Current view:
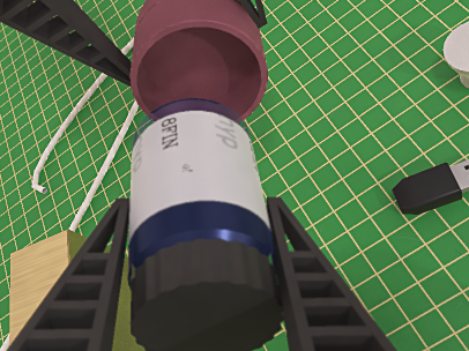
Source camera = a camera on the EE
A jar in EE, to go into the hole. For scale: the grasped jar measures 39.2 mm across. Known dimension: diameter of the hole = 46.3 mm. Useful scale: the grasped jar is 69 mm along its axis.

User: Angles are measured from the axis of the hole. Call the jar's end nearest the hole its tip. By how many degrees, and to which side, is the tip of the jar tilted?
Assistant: 2° to the left
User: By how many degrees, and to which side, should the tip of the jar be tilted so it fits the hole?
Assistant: 2° to the right
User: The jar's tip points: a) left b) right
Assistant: a
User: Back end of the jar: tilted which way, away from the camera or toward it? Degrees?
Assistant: Toward the camera, 2°
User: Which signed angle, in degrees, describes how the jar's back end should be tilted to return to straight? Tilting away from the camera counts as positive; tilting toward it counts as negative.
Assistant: +2°
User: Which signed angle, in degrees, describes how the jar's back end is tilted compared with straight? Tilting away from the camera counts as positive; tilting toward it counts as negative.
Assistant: -2°
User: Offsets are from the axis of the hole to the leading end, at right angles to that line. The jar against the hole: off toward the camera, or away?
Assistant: away
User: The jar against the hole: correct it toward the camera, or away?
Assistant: toward the camera
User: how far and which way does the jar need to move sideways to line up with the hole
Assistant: 3 mm right
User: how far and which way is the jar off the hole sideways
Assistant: 3 mm left
